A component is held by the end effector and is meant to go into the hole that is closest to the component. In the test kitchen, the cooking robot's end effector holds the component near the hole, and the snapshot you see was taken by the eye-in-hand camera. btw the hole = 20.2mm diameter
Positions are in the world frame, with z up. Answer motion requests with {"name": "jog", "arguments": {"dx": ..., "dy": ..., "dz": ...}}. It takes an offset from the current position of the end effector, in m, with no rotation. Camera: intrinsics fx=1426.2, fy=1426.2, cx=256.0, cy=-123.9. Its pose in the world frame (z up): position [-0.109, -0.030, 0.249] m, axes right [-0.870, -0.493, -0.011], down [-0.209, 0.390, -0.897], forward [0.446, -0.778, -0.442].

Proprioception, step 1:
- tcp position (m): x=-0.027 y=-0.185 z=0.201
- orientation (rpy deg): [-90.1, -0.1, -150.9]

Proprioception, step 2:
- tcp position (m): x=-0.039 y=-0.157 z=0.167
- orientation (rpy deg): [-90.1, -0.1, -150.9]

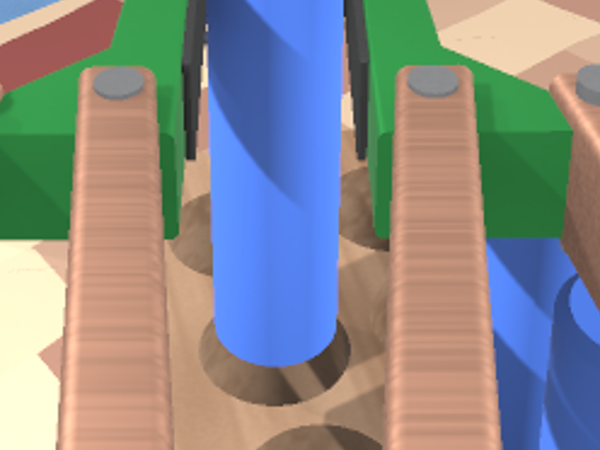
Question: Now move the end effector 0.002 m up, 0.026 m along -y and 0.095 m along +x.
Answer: {"name": "jog", "arguments": {"dx": 0.095, "dy": -0.026, "dz": 0.002}}
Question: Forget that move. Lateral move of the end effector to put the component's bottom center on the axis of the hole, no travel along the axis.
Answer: {"name": "jog", "arguments": {"dx": 0.000, "dy": 0.000, "dz": 0.000}}
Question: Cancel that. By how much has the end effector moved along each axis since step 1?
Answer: x=-0.012 y=0.028 z=-0.034
